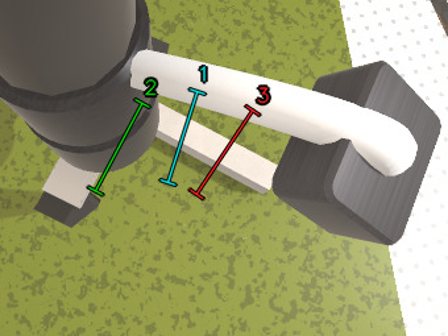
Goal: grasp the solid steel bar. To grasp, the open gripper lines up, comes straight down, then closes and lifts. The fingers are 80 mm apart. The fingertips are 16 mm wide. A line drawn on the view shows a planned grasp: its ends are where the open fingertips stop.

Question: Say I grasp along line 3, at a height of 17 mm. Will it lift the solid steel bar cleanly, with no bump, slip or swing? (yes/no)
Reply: yes
